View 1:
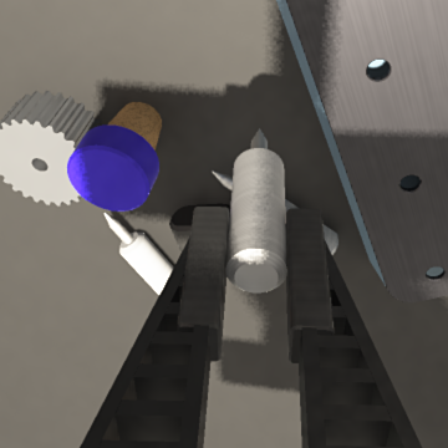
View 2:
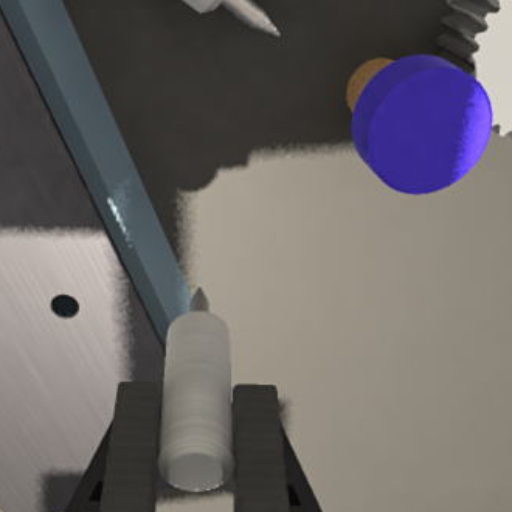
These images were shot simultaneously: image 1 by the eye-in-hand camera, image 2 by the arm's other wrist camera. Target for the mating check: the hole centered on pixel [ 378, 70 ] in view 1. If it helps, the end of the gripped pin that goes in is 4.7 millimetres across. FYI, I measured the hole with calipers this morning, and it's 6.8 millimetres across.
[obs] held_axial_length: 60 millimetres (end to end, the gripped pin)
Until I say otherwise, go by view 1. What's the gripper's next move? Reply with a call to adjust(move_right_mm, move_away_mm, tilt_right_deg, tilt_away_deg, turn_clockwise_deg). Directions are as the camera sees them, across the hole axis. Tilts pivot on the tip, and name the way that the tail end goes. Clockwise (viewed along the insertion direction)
adjust(36.8, -7.4, 0, 0, 0)
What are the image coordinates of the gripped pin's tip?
(259, 129)
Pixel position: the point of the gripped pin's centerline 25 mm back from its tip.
(258, 181)
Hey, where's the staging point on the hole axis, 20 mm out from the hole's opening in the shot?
(388, 104)
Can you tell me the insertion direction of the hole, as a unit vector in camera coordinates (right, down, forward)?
[0.02, -0.59, 0.80]
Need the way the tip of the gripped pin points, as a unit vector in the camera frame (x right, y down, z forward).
[0.02, -0.59, 0.80]
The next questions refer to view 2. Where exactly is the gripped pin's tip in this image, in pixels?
(199, 288)
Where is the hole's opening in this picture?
(64, 306)
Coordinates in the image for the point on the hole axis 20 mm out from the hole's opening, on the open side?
(52, 353)
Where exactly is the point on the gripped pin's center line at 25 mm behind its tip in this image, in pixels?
(198, 352)
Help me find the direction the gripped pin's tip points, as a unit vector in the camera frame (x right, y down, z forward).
[0.02, -0.59, 0.80]
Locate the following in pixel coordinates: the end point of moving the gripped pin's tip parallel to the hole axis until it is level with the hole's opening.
(200, 262)
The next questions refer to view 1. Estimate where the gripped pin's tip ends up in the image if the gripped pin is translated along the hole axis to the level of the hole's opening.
(260, 109)
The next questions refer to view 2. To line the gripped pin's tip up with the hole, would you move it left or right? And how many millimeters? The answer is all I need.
32.1 mm left
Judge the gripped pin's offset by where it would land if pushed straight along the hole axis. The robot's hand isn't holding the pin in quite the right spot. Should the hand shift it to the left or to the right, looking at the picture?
It should shift it to the left.
